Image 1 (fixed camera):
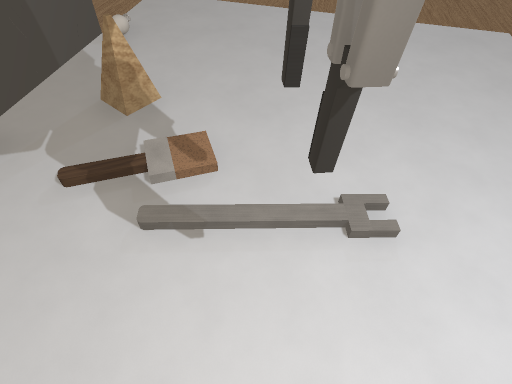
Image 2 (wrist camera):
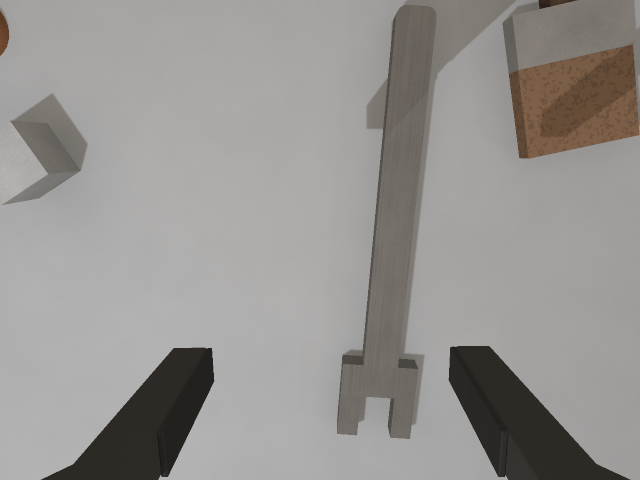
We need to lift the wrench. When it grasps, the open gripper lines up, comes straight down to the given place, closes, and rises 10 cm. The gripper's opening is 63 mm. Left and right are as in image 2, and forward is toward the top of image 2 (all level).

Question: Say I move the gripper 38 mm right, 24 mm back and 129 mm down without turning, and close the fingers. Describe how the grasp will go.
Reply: The fingers miss it, and close on air.
